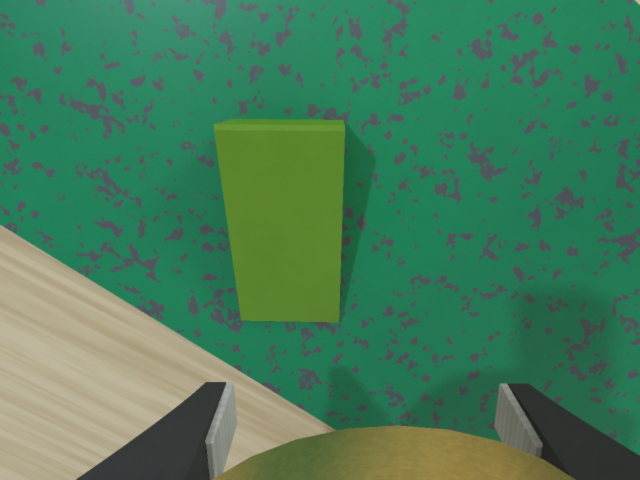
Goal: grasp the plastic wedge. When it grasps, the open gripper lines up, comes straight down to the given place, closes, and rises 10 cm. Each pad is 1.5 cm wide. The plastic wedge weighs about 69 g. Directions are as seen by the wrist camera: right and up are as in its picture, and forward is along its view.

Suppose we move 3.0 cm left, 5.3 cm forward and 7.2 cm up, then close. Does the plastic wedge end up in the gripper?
Yes
